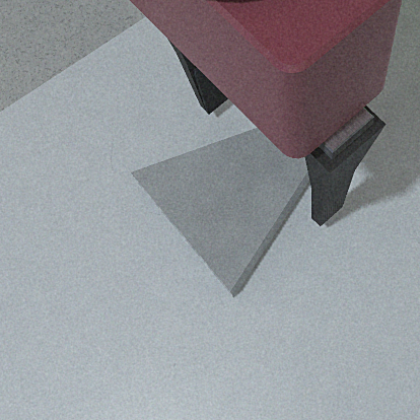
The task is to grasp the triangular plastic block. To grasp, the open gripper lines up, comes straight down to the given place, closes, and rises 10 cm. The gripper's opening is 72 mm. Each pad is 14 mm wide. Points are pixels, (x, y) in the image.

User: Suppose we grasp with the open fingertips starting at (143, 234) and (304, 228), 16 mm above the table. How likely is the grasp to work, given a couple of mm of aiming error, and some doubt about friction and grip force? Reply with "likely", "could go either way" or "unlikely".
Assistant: unlikely
